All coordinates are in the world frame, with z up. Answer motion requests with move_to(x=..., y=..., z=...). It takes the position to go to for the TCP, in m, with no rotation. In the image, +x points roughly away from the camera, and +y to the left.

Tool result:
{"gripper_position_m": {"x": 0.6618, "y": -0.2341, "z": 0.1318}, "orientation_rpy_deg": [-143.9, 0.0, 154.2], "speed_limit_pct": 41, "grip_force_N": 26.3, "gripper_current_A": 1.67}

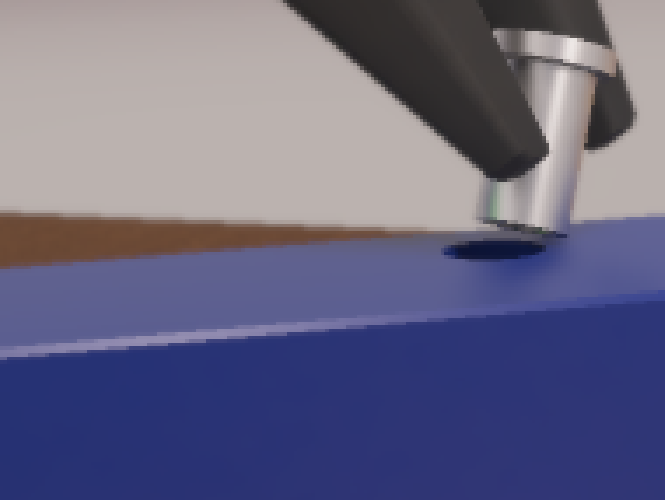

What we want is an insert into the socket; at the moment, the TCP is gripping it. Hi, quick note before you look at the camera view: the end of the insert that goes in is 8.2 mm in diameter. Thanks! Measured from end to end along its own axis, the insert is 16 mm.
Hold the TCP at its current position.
move_to(x=0.6618, y=-0.2341, z=0.1318)
